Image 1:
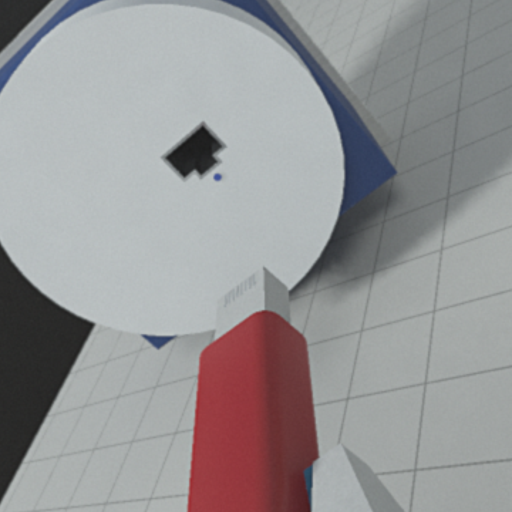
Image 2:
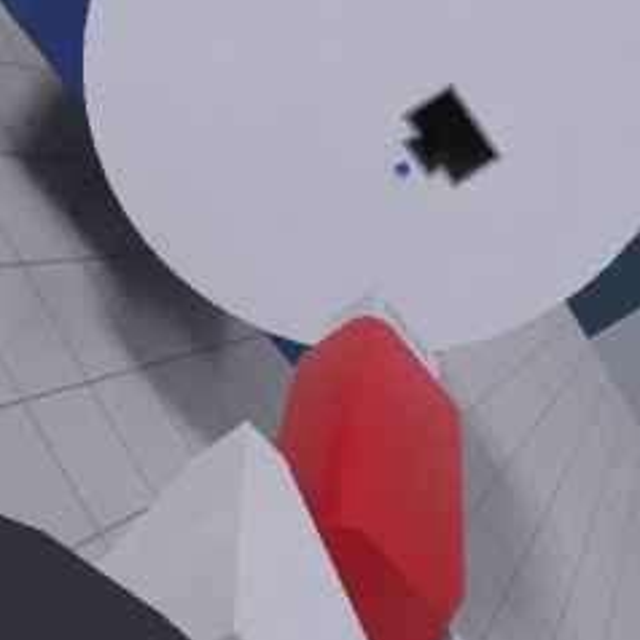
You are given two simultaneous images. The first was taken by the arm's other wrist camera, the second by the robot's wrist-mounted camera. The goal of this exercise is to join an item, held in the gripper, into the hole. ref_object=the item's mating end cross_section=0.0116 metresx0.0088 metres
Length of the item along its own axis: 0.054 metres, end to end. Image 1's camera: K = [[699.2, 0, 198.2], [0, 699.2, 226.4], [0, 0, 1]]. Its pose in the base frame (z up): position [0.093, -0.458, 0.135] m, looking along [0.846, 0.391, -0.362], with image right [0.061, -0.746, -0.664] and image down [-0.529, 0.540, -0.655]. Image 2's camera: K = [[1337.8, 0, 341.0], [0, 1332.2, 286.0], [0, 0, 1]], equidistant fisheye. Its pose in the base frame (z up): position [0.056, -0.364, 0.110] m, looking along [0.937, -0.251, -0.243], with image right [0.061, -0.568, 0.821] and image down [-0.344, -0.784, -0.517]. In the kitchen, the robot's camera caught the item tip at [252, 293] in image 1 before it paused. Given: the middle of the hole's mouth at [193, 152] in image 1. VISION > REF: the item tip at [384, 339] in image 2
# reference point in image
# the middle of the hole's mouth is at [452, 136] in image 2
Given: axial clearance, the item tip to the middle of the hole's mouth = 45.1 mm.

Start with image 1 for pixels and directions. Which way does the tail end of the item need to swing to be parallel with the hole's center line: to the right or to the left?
right

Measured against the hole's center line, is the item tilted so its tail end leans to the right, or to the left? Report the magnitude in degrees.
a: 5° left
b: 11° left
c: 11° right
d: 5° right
a

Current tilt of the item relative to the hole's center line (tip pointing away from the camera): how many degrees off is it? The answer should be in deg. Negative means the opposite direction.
-4

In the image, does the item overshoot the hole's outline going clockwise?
No.

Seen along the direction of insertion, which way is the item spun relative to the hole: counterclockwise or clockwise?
It's spun counterclockwise.

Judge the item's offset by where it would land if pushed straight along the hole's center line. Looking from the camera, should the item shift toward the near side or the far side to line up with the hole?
Near side

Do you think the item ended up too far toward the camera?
No
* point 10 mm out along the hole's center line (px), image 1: [194, 168]
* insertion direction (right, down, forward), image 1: [-0.02, -0.47, 0.88]
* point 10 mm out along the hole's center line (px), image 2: [458, 160]
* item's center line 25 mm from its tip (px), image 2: [373, 438]
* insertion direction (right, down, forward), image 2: [0.00, -0.42, 0.91]
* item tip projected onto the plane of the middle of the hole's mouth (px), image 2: [375, 195]
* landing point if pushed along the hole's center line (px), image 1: [235, 189]

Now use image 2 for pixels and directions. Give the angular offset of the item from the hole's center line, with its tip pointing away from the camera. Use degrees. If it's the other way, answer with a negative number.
5

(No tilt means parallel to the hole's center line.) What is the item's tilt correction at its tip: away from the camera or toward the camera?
The tip needs 5° toward the camera.

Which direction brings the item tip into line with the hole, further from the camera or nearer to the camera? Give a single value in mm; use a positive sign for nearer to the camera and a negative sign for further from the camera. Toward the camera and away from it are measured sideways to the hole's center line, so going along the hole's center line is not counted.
7.2
